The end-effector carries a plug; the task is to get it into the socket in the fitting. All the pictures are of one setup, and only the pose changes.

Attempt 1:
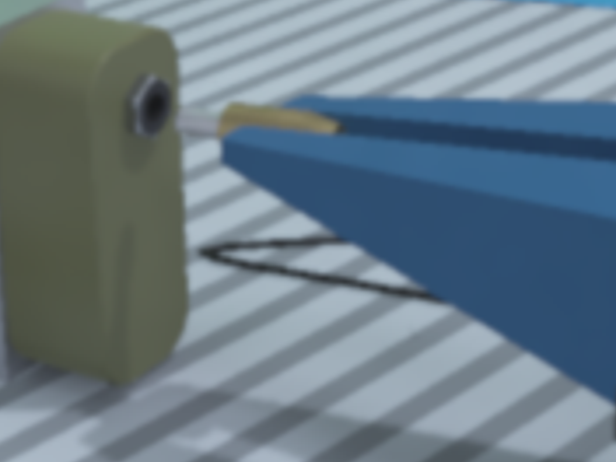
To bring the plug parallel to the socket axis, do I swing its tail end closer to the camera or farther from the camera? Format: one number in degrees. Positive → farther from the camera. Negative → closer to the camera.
-2
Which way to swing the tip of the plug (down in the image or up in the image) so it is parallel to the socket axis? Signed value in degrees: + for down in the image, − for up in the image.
-4
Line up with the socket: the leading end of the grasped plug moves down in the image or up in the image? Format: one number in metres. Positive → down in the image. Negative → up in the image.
-0.0013
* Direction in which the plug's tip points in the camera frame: [-0.86, -0.11, 0.51]
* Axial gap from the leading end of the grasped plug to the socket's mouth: 0.0065 m

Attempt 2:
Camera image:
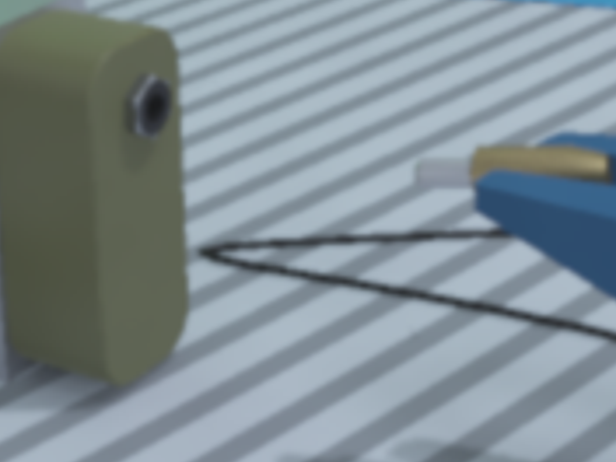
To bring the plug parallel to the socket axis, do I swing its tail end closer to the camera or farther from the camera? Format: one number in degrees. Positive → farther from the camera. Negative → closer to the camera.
-9
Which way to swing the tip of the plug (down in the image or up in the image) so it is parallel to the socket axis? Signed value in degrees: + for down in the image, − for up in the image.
-12
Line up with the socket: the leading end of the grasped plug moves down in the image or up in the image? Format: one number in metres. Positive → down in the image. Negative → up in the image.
-0.0016
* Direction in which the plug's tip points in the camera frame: [-0.92, 0.02, 0.38]
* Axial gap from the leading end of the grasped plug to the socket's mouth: 0.0563 m

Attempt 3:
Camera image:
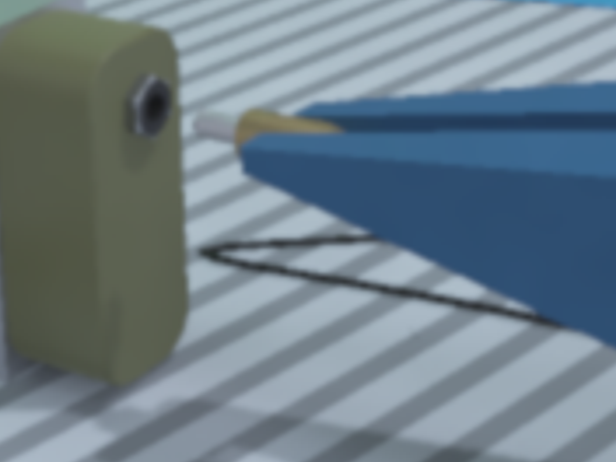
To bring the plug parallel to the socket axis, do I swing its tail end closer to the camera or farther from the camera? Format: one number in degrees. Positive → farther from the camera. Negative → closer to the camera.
0
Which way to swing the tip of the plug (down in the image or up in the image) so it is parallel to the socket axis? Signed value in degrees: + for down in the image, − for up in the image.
0
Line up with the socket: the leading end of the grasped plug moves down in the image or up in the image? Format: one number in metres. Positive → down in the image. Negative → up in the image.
-0.0010
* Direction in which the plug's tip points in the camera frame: [-0.83, -0.17, 0.54]
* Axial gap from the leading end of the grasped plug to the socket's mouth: 0.0119 m

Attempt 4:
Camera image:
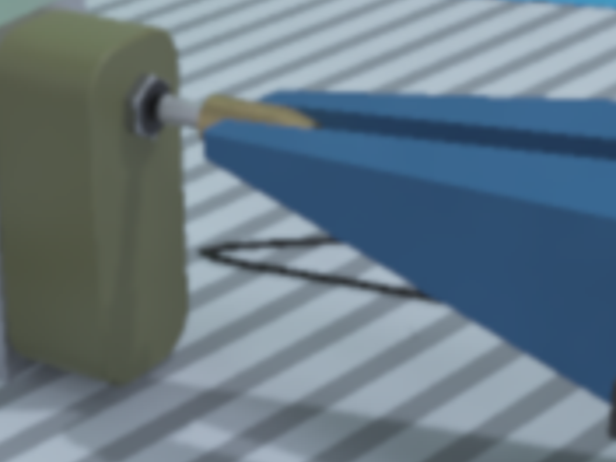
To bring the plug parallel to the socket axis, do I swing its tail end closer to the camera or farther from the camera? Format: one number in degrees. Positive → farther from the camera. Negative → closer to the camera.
0
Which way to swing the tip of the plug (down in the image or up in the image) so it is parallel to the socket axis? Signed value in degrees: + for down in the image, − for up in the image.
0
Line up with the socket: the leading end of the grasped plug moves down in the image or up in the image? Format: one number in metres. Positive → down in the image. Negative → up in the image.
0.0002
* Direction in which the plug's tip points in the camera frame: [-0.83, -0.16, 0.54]
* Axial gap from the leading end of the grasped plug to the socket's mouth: 0.0020 m

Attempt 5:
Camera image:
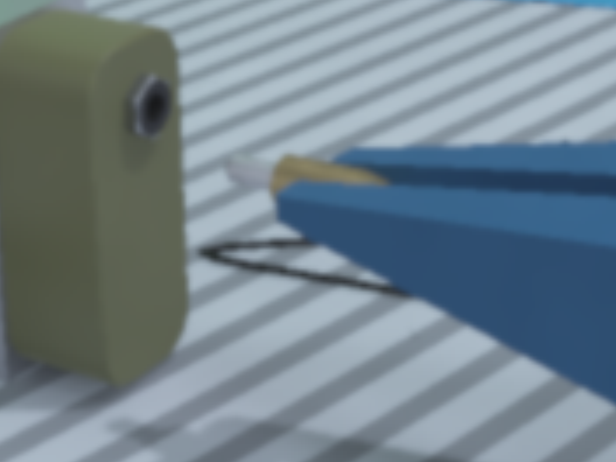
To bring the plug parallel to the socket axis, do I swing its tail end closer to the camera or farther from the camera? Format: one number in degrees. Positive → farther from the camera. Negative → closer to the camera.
-2
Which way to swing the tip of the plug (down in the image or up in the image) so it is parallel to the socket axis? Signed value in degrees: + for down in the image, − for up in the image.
0
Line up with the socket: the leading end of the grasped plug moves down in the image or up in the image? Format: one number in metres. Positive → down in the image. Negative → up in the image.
-0.0078
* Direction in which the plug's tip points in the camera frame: [-0.85, -0.18, 0.50]
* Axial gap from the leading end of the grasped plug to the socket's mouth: 0.0212 m

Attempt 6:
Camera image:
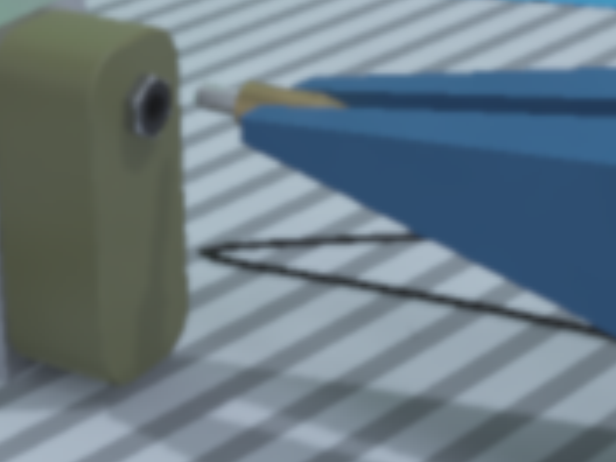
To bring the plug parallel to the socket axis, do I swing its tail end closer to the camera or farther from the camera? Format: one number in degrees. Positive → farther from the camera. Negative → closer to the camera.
0
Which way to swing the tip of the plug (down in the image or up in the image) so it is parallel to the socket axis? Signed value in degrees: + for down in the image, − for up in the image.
0
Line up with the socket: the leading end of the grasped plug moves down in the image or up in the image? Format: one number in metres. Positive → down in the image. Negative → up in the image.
0.0041
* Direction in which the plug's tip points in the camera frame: [-0.83, -0.17, 0.54]
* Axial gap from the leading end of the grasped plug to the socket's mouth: 0.0030 m

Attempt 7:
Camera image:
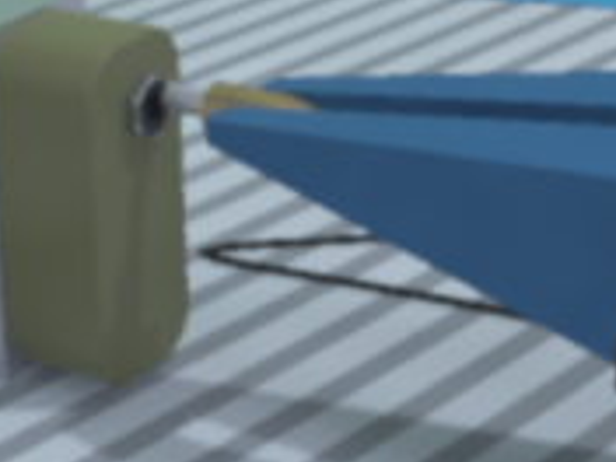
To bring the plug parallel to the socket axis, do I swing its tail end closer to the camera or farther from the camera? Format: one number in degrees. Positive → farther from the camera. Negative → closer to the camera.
1
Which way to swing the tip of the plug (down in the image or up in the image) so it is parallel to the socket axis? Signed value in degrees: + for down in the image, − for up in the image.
0
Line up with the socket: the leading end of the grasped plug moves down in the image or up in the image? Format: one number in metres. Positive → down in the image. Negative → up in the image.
0.0028
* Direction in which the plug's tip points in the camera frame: [-0.81, -0.17, 0.56]
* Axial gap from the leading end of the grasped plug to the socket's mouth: 0.0012 m

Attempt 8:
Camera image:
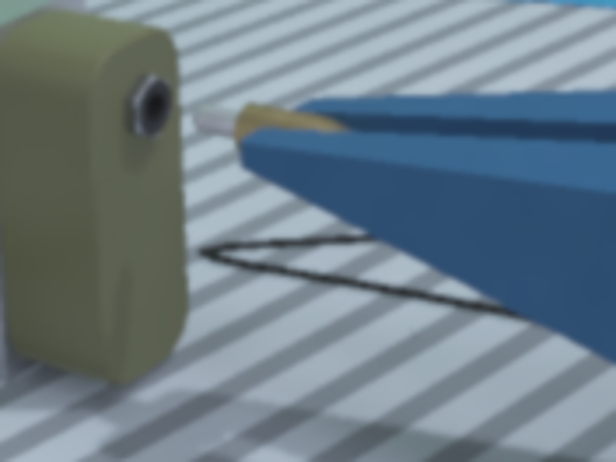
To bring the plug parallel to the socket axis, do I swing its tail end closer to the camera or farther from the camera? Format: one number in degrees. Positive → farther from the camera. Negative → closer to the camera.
0
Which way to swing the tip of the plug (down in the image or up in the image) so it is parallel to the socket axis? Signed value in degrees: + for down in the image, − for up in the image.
0
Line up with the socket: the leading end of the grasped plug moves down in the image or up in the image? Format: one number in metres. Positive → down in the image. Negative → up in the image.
0.0000
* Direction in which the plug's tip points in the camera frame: [-0.83, -0.17, 0.54]
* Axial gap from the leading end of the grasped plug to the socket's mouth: 0.0100 m
